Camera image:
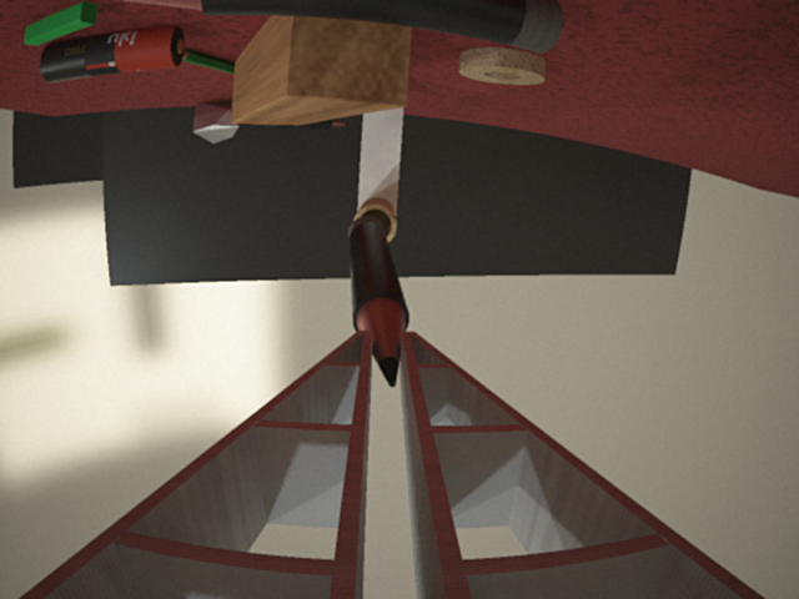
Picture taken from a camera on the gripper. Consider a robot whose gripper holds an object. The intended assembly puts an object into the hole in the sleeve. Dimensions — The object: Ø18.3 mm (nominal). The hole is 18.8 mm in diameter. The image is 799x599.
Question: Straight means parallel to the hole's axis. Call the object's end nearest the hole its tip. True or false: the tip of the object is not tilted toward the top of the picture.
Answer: False
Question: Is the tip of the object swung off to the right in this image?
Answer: No.
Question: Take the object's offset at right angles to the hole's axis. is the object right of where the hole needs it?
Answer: no
